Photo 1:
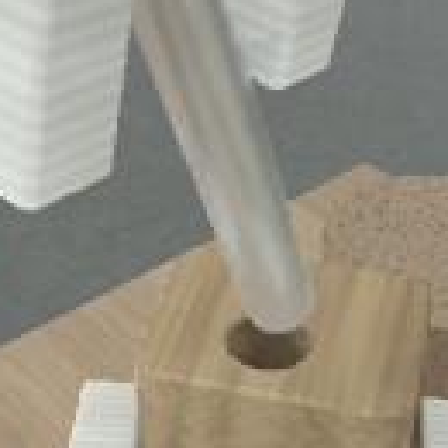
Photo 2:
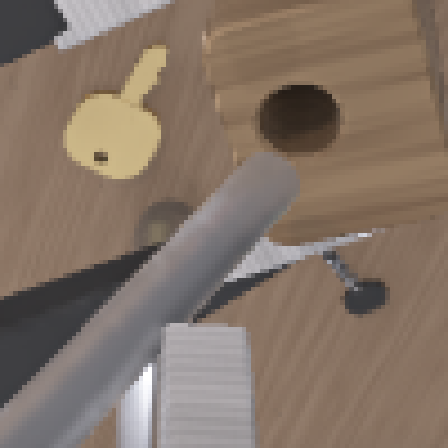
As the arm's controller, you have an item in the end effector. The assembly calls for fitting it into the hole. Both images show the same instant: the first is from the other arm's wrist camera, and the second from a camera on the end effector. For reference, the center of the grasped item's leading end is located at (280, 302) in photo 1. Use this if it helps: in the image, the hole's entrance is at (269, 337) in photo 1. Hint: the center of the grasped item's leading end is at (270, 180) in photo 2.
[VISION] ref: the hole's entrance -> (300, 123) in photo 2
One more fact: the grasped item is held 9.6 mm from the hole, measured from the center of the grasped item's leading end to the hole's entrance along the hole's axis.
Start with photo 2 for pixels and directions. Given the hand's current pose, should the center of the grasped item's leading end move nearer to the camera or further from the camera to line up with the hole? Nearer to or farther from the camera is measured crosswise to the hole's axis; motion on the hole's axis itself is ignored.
nearer
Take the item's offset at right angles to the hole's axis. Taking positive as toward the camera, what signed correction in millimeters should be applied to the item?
+3 mm
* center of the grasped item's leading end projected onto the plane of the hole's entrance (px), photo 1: (277, 362)
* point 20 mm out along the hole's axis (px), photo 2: (298, 206)
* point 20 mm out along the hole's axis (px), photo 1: (275, 206)
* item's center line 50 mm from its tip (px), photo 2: (68, 398)
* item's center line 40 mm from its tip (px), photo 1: (198, 65)
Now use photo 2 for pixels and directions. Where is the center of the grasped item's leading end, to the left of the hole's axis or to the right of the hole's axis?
left
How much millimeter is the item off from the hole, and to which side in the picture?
4 mm to the left
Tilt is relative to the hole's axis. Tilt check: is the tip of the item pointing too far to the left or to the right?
right
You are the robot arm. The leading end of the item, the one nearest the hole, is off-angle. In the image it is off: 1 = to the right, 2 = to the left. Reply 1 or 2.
1
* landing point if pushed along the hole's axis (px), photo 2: (272, 142)
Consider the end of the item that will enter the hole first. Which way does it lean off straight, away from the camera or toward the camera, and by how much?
Away from the camera, 2°
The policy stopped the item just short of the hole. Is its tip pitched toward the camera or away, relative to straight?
Its tip is pitched away from the camera.
